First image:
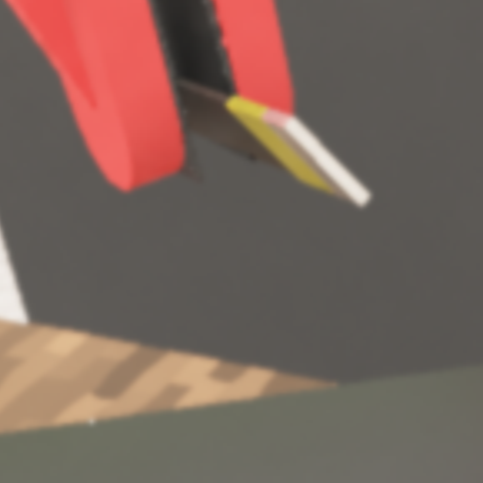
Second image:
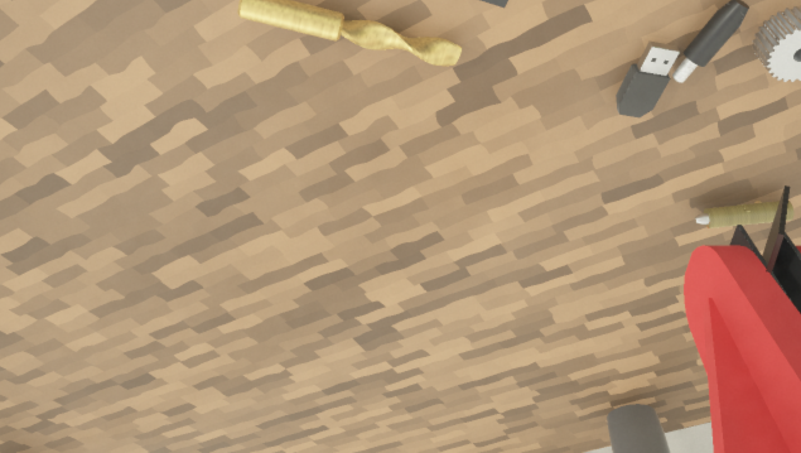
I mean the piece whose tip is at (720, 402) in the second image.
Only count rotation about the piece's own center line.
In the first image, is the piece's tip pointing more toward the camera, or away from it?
Toward
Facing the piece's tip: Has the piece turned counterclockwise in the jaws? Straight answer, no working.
Yes
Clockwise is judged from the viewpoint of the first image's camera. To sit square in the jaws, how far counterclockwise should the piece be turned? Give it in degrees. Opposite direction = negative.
-29
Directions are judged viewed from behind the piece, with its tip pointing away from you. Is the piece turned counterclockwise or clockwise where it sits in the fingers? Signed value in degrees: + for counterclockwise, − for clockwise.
-29
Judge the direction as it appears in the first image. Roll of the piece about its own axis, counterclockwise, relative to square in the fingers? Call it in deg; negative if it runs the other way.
29
